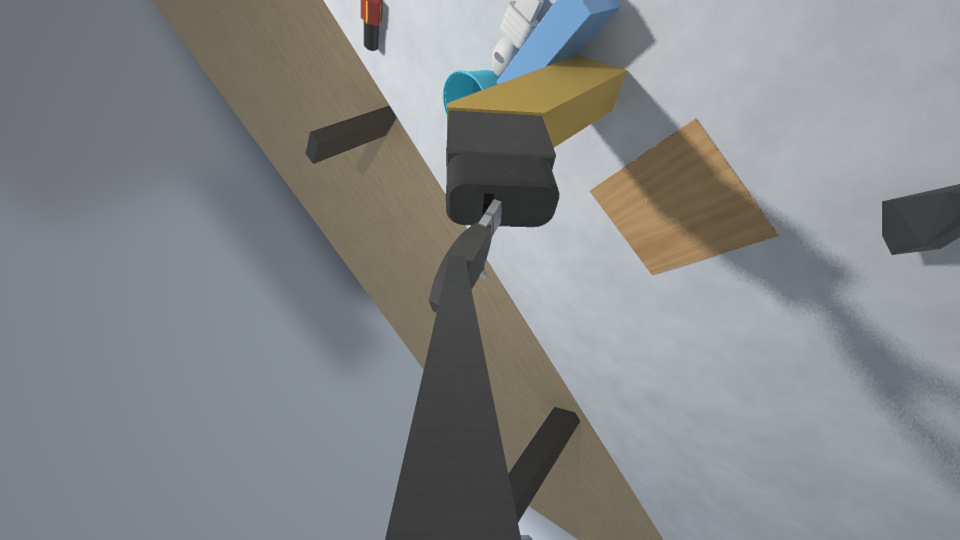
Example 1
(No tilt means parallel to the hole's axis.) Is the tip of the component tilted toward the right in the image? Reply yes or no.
yes
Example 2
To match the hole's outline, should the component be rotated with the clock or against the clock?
with
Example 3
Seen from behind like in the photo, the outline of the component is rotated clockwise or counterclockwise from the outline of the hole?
counterclockwise
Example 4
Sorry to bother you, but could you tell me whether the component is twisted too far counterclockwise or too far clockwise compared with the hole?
Counterclockwise
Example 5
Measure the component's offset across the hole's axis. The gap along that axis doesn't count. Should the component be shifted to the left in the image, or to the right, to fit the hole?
It should be shifted to the left.
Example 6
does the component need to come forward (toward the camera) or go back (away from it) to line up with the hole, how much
forward, 1.0 mm
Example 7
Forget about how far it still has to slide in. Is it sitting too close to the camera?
No
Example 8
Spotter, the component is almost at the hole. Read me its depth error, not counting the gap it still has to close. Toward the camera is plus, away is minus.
-1.0 mm
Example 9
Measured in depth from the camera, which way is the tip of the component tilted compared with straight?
Toward the camera
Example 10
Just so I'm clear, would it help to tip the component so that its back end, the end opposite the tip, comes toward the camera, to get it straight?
Yes
